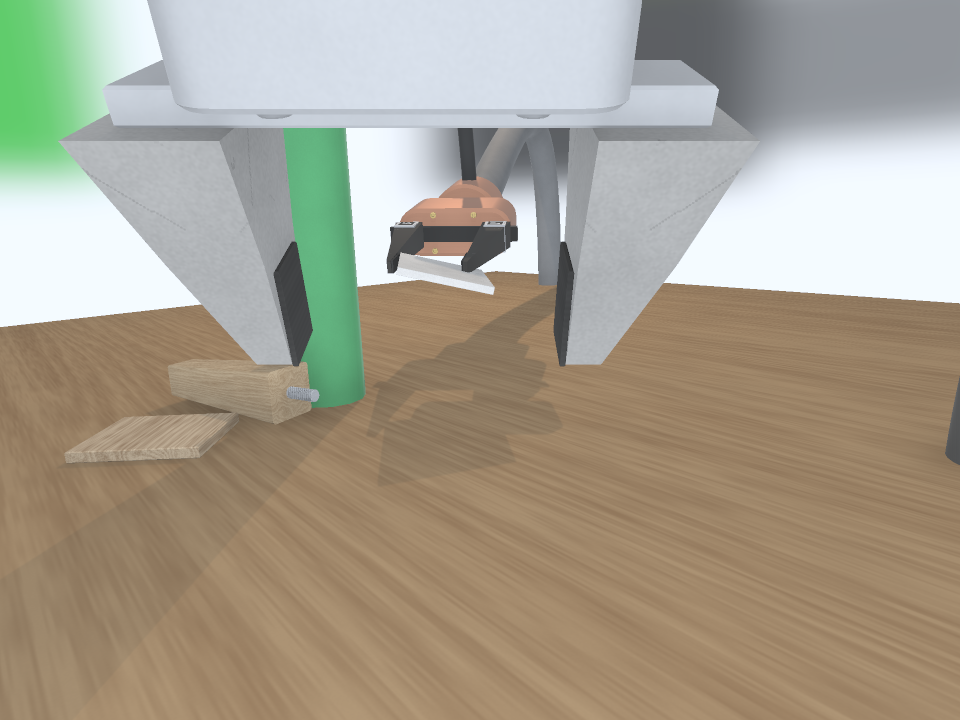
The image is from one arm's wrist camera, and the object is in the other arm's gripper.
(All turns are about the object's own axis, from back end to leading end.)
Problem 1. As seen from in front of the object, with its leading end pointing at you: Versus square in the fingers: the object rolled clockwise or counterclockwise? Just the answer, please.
Clockwise
